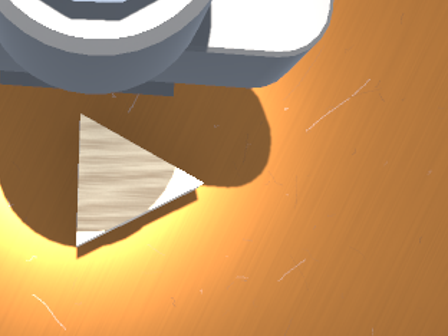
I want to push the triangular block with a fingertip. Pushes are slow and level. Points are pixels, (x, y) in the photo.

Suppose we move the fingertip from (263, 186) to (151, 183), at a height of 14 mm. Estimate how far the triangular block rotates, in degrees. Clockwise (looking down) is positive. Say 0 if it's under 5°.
0
